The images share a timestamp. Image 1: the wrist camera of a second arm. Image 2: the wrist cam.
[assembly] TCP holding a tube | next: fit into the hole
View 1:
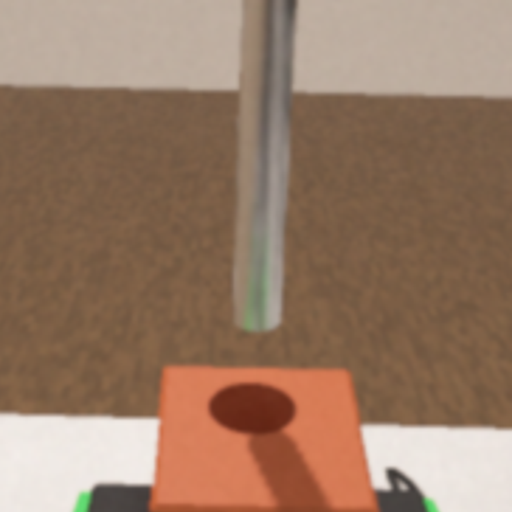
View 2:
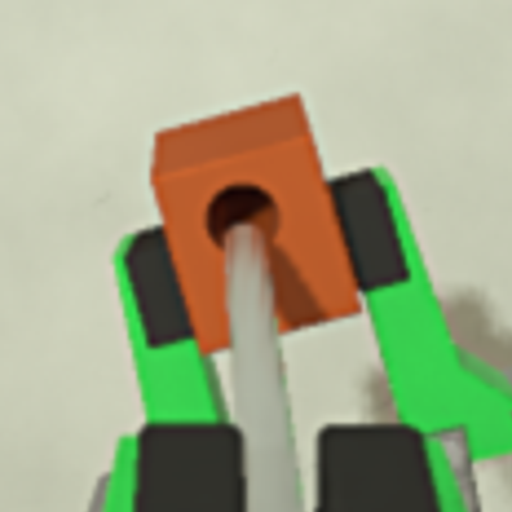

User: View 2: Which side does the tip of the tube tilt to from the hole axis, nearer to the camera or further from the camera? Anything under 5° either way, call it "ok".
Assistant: ok
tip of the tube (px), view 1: [256, 318]
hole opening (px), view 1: [252, 407]
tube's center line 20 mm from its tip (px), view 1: [263, 159]
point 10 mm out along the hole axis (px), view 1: [255, 337]
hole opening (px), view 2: [242, 219]
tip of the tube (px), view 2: [245, 244]
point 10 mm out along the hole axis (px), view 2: [244, 239]
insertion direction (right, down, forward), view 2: [0.04, -0.13, 0.99]
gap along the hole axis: 12.6 mm
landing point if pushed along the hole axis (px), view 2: [242, 219]
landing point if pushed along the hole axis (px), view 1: [252, 407]
